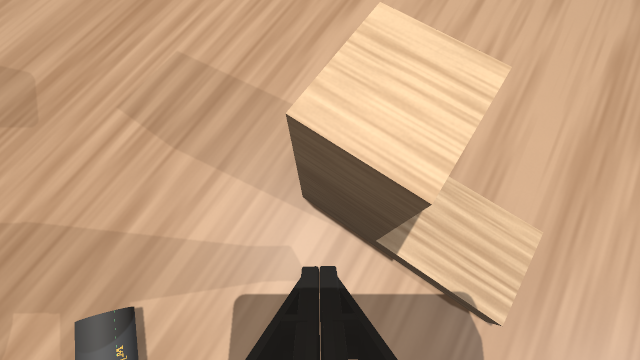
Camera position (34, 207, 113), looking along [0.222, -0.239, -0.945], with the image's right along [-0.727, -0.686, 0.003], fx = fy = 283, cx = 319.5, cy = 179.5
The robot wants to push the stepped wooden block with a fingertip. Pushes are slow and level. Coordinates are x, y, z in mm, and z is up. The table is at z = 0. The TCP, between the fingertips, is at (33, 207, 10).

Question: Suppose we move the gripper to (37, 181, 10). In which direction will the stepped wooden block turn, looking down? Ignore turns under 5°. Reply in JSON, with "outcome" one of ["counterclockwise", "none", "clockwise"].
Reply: {"outcome": "none"}

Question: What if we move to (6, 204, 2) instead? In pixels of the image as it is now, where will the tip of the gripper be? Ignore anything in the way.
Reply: (380, 328)
